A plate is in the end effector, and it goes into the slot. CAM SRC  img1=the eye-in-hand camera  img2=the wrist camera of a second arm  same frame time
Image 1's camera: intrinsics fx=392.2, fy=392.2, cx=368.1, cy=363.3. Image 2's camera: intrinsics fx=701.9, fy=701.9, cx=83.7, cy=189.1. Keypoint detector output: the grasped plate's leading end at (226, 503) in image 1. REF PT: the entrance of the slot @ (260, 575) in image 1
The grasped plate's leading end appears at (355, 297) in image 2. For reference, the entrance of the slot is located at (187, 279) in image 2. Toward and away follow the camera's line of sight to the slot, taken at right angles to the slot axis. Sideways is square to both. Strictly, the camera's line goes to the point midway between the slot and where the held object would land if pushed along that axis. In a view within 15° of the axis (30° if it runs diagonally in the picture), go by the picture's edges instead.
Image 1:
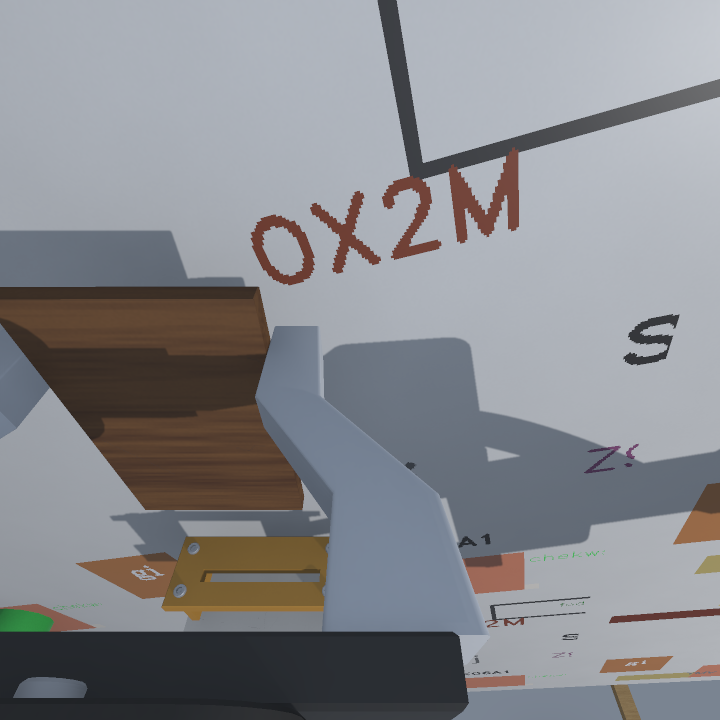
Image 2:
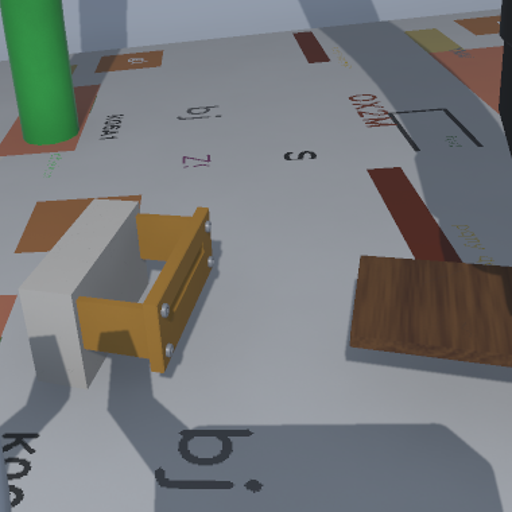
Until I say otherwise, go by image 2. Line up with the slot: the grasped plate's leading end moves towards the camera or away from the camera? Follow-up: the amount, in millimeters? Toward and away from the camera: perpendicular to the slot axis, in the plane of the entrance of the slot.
0 mm
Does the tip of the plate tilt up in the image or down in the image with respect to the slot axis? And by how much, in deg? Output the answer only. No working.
0°
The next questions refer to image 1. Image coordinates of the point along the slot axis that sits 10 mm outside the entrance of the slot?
(255, 565)
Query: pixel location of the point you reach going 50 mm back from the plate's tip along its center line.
(170, 388)
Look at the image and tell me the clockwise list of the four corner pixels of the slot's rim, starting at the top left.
(203, 569), (320, 569), (319, 582), (199, 582)
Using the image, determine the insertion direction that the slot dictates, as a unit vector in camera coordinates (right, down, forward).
[0.00, 0.74, 0.67]
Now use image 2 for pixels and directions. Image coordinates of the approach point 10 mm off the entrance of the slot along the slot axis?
(214, 282)
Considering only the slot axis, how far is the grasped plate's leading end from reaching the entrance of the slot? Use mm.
57 mm
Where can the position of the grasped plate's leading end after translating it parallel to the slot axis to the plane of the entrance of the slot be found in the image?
(187, 280)
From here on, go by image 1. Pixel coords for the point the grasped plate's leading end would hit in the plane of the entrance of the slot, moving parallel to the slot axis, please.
(260, 575)
